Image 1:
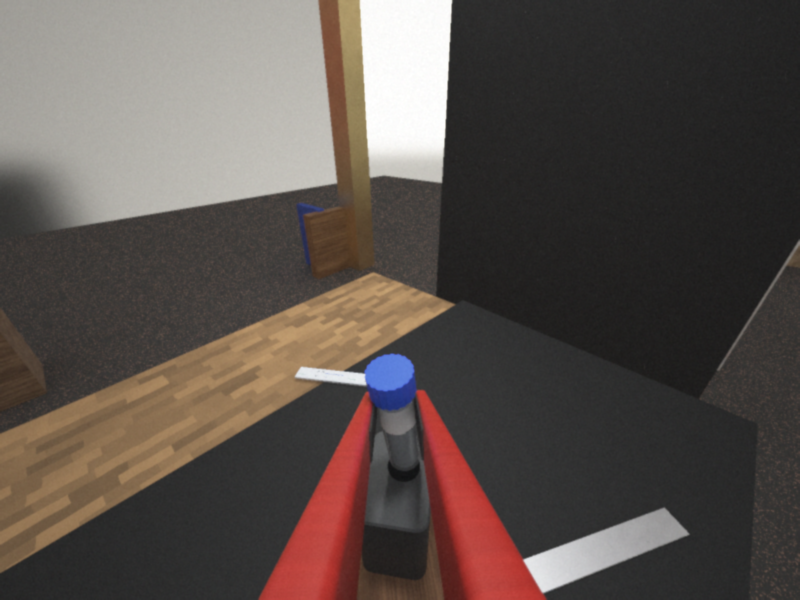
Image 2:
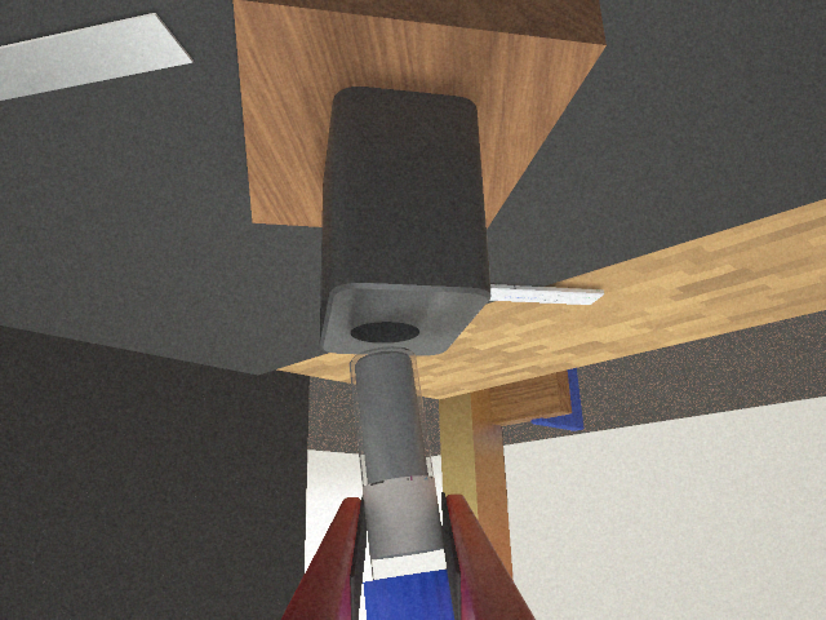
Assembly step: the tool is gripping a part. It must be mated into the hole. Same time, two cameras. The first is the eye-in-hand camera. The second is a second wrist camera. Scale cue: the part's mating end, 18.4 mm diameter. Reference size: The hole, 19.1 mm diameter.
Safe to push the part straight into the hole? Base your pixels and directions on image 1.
Not yet. Tilt the part's back end 6.1° to the right and 3.5° further from the camera, pivoting on its tip. Shift the part 0.8 mm to the left and 1.8 mm nearer to the camera. Then push it straight in.
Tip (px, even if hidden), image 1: [405, 456]
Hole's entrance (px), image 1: [403, 465]
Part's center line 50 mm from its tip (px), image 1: [394, 398]
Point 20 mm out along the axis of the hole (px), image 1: [403, 443]
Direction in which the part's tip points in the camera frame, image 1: [0.12, 0.83, 0.54]
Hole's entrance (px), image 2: [385, 333]
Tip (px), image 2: [382, 357]
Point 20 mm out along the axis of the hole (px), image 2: [386, 405]
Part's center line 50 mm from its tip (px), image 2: [407, 550]
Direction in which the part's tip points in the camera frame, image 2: [-0.14, -0.91, 0.39]
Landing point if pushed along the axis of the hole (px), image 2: [382, 335]
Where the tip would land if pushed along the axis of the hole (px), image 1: [405, 462]
